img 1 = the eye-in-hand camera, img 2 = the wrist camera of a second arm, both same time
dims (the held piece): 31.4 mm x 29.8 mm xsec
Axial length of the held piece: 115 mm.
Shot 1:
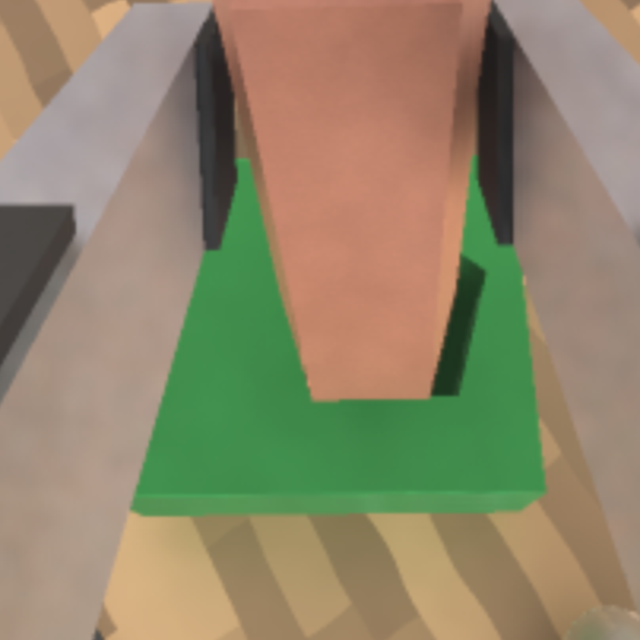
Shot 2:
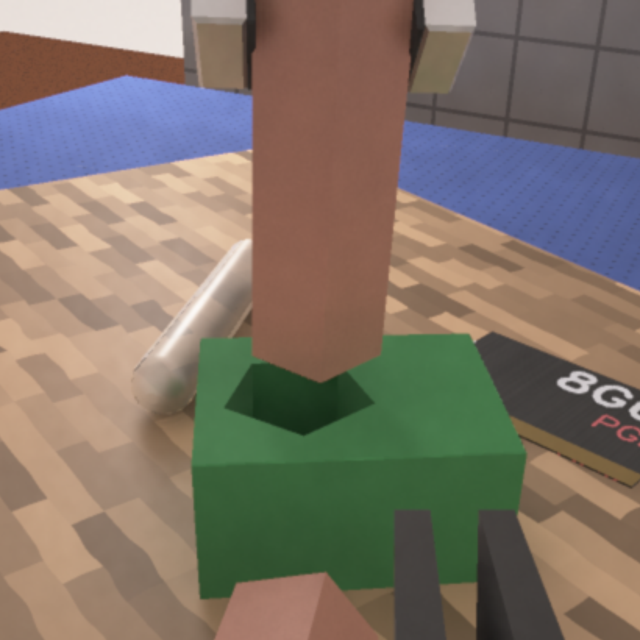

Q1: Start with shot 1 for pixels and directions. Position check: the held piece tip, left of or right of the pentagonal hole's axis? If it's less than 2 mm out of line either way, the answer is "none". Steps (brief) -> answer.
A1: Tip at (368, 320), pentagonal hole at (390, 305)
Gap along the axis ≈ 10.1 mm
Pushed straight in, it lands at (368, 333)
Its miss has a component of 23.3 px left
Scale that way ≈ 5.41 px/mm
Offset = 23.3 / 5.41 = 4.3 mm
Answer: Left
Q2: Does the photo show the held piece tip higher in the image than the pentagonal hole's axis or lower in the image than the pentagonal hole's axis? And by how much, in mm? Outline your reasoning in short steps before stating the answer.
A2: Tip at (368, 320), pentagonal hole at (390, 305)
Gap along the axis ≈ 10.1 mm
Pushed straight in, it lands at (368, 333)
Its miss has a component of 28.1 px down in the image
Scale that way ≈ 5.65 px/mm
Offset = 28.1 / 5.65 = 5.0 mm
Answer: 5.0 mm lower
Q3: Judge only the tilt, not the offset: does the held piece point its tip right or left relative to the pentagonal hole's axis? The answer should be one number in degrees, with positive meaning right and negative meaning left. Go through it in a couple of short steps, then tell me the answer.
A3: Tip at (368, 320)
50 mm back along its center line: (361, 194)
If it were straight, that would be at (369, 232)
The difference has a component of 7.1 px left
At about 7.32 px/mm, that's 7.1 / 7.32 = 1.0 mm
Its top leans asin(1.0 / 50) = 1° that way, so its tip points right
Answer: 1
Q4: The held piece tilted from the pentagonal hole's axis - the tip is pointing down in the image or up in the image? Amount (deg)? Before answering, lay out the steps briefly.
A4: Tip at (368, 320)
50 mm back along its center line: (361, 194)
If it were straight, that would be at (369, 232)
The difference has a component of 38.4 px up in the image
At about 7.22 px/mm, that's 38.4 / 7.22 = 5.3 mm
Its top leans asin(5.3 / 50) = 6° that way, so its tip points down in the image
Answer: 6° down
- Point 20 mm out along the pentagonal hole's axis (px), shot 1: (393, 275)
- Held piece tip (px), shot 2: (315, 347)
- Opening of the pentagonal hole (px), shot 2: (298, 393)
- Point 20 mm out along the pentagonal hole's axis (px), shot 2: (299, 320)
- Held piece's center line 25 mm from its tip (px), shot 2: (319, 258)
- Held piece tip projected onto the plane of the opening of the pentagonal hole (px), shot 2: (314, 382)
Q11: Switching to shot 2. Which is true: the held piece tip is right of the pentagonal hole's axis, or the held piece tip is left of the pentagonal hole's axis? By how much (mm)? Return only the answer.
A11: 4.0 mm right
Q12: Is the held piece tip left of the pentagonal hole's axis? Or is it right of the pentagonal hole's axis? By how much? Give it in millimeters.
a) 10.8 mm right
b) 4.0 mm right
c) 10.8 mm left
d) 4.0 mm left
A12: b
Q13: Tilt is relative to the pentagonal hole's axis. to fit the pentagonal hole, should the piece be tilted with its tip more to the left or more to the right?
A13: right
